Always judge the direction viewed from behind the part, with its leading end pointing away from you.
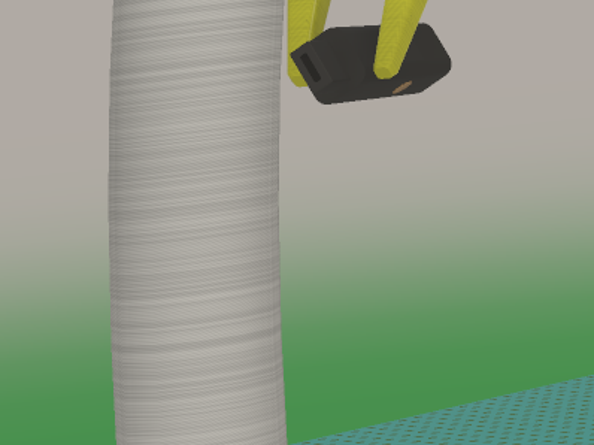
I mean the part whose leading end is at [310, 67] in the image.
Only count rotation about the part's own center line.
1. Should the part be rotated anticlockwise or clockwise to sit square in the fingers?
Anticlockwise

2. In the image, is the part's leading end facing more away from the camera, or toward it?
Toward
